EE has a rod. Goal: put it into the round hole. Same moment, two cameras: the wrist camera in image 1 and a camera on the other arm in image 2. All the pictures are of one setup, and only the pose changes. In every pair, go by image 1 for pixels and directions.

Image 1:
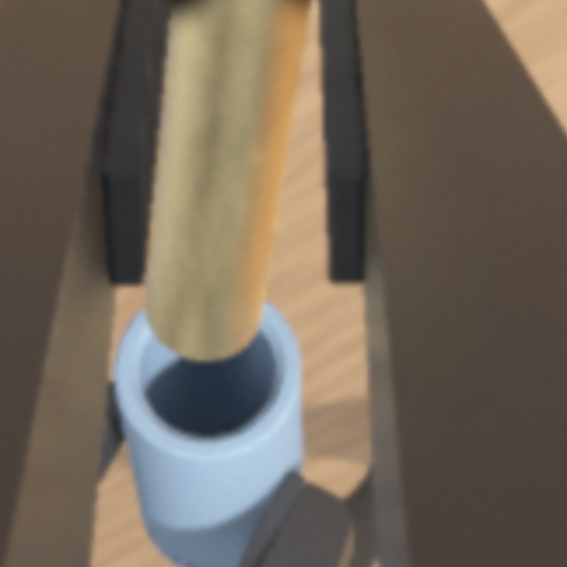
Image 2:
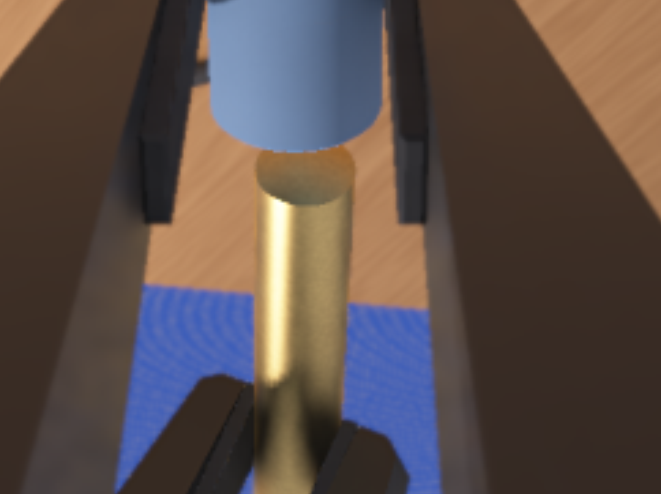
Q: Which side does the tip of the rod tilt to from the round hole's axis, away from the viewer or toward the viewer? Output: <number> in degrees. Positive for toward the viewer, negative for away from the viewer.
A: 7.4

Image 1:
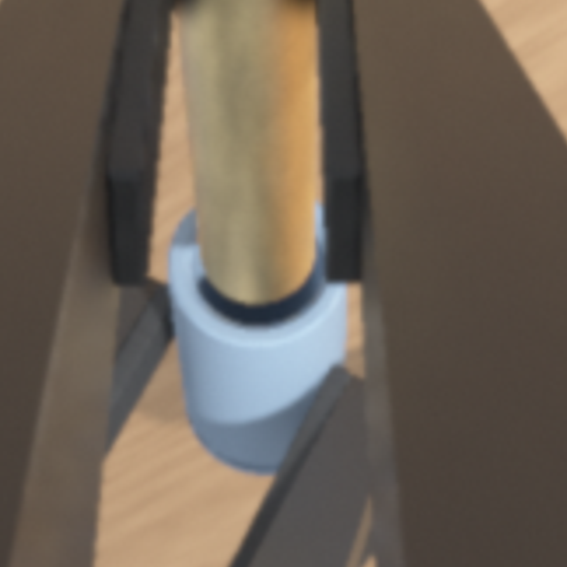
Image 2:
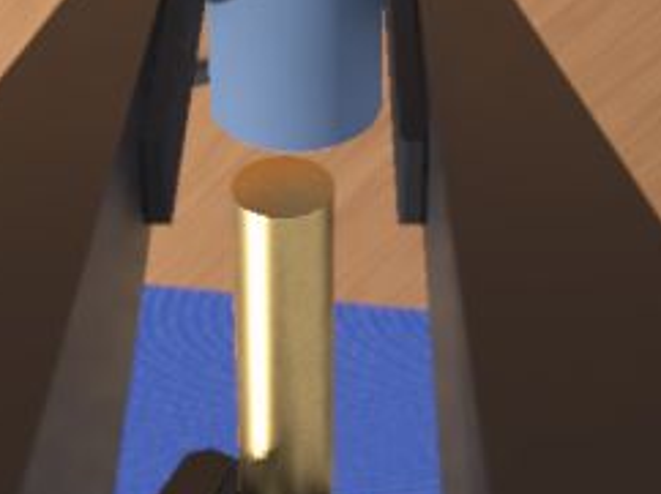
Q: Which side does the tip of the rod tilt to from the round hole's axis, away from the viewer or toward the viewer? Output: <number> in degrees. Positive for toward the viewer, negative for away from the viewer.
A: 0.0
